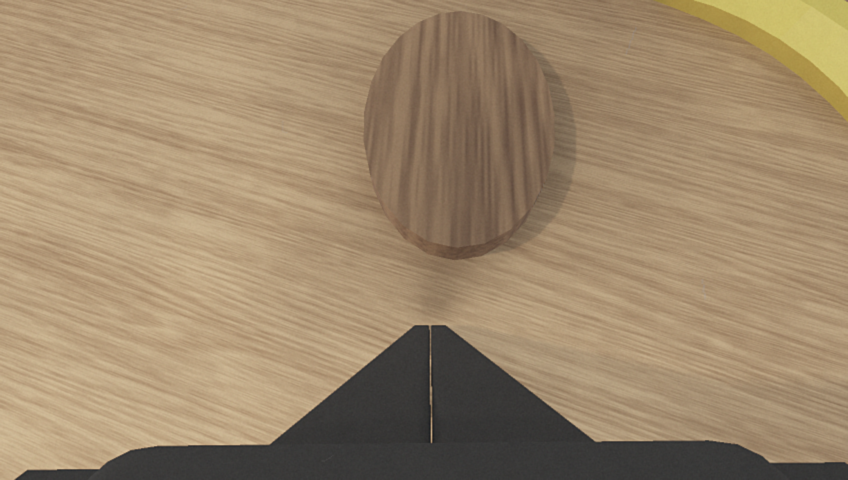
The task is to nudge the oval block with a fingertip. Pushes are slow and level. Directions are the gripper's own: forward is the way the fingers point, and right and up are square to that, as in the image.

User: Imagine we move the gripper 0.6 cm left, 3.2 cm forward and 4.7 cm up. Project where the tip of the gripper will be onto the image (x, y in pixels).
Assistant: (412, 186)

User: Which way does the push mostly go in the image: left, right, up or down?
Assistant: up

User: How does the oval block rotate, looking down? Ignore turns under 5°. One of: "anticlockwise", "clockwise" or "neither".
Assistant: clockwise

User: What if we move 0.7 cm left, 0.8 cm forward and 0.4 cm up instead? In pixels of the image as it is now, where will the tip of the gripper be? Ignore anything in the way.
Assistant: (409, 312)
